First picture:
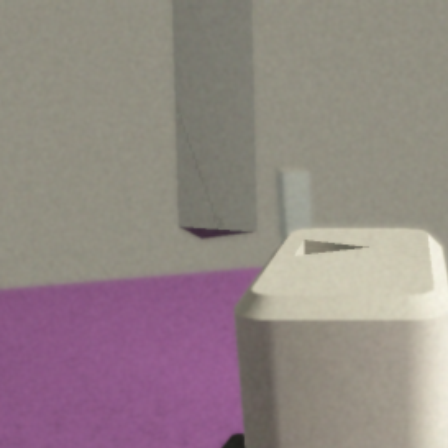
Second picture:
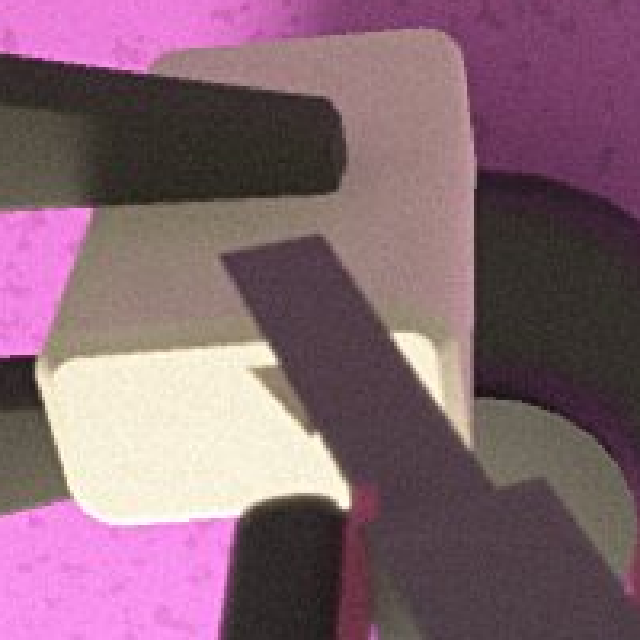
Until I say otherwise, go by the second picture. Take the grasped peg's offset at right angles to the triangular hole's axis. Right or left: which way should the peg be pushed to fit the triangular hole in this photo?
It should be pushed to the right.
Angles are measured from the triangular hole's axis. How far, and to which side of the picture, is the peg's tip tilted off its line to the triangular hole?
18° to the left
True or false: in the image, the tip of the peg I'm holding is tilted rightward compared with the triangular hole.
False
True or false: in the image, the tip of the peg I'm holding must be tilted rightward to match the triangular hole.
True
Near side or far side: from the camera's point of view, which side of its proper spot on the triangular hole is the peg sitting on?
Near side
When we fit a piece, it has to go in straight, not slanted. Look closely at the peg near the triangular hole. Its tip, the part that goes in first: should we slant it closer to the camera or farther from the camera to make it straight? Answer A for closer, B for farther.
A
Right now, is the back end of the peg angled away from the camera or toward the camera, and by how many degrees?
Toward the camera, 7 degrees
